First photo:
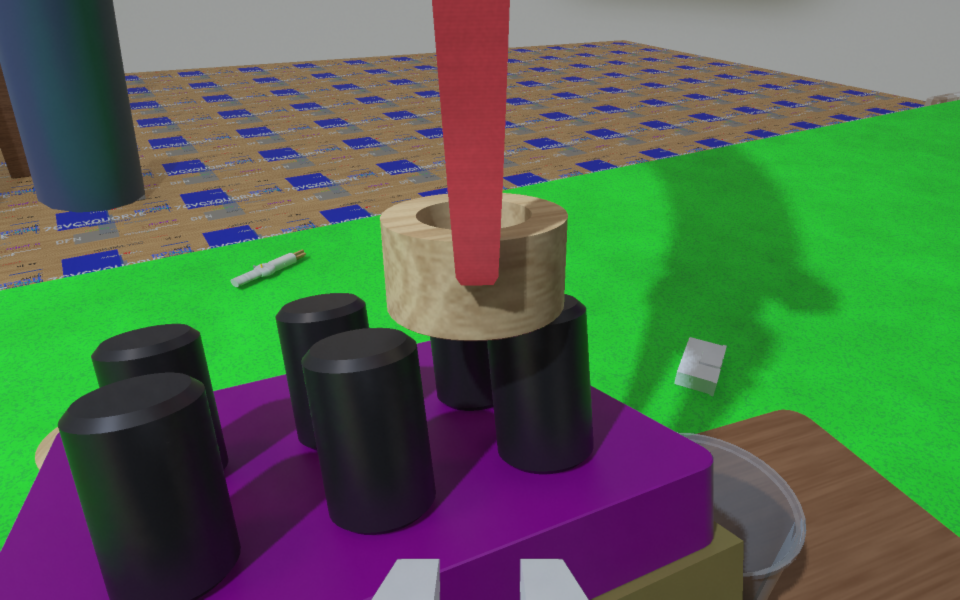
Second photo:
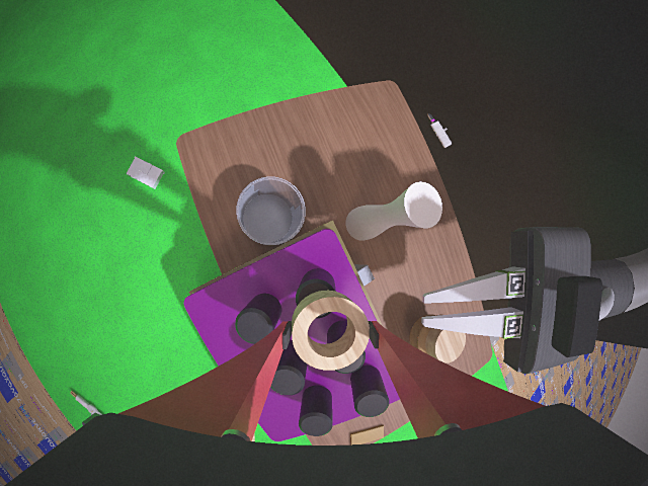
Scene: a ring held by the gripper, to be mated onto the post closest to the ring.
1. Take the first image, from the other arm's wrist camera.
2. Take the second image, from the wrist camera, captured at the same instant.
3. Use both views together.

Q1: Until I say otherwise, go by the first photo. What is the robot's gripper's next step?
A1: Swing the ring's tail end 5 degrees to the left and 8 degrees away from the viewer, pivoting on its leading end. Shift the ring 13.9 mm to the right and 6.1 mm away from the viewer. Then push it straight on.
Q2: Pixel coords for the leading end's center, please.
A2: [475, 301]
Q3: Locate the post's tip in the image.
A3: [534, 303]
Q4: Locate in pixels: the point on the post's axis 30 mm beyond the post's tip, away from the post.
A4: [524, 178]
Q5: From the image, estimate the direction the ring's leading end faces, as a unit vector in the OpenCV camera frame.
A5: [0.01, 0.92, 0.39]
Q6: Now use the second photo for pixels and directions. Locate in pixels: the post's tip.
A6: [315, 300]
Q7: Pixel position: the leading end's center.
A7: [326, 324]
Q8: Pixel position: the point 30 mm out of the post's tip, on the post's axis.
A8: [313, 317]
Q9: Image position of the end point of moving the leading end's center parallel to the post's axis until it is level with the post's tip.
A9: [326, 322]
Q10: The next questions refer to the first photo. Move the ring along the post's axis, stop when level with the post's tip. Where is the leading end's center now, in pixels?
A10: [476, 315]
